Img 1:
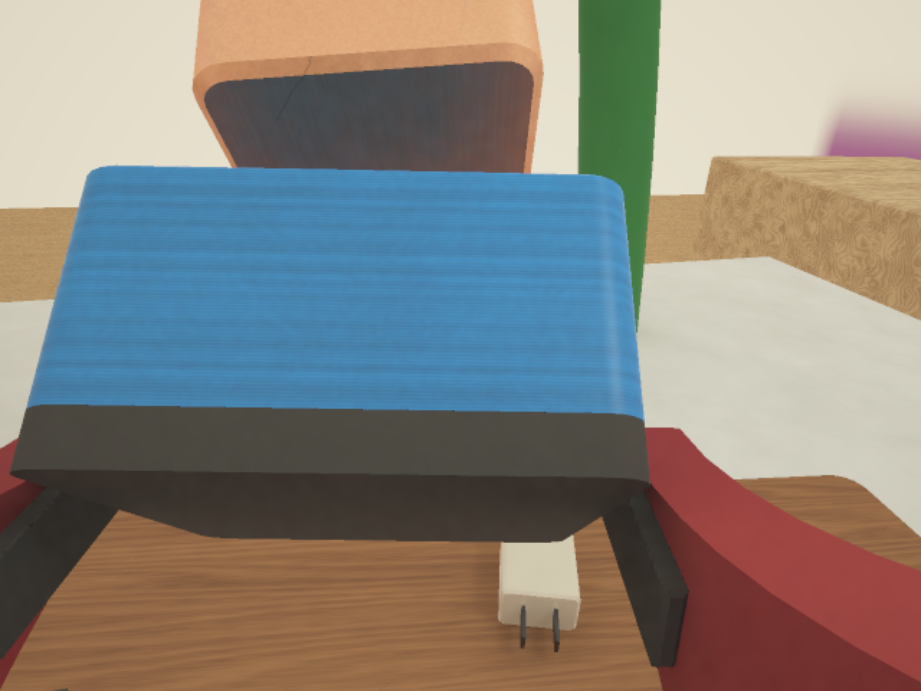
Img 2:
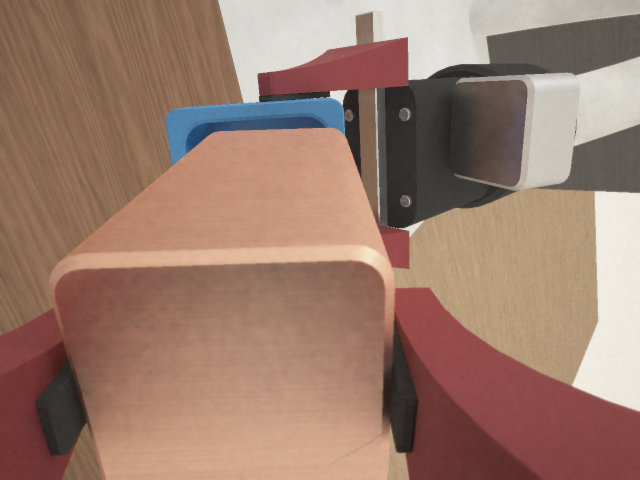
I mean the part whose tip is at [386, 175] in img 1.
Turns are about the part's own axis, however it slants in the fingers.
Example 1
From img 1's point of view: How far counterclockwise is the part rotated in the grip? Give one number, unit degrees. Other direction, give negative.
-1.9
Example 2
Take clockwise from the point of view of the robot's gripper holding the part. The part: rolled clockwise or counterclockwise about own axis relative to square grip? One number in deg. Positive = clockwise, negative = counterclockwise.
-1.9
